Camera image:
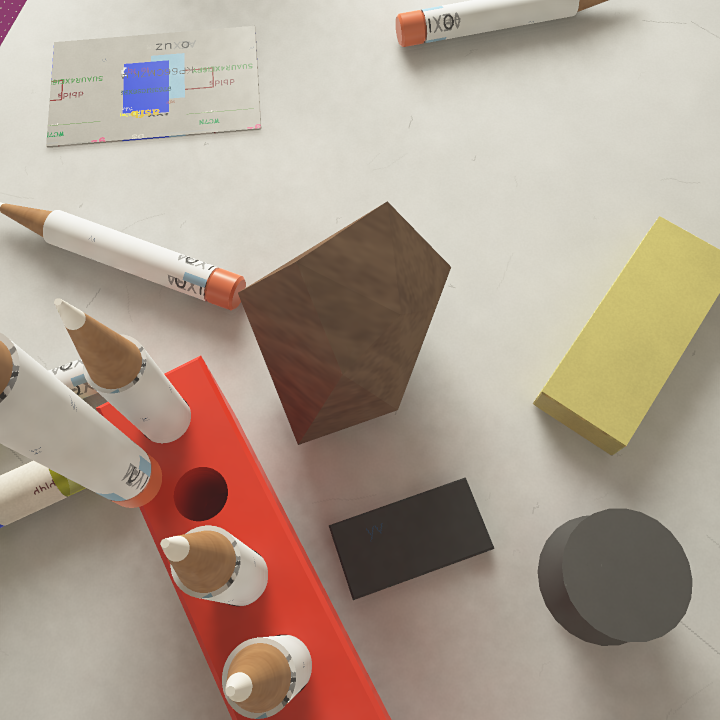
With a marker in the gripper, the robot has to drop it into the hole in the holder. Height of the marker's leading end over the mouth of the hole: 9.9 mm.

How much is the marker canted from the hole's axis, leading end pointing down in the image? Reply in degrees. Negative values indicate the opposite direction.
0
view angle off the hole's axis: 16 deg

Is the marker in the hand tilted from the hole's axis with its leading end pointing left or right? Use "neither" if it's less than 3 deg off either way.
neither

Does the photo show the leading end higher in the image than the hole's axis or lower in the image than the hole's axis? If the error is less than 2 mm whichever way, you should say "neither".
neither

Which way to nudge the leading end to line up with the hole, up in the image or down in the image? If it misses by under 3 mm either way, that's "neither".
neither
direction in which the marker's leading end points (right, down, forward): [0.01, 0.36, 0.93]
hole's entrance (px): (200, 493)
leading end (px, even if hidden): (135, 480)
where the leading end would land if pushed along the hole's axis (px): (147, 488)
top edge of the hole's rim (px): (202, 466)
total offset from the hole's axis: 13.4 mm
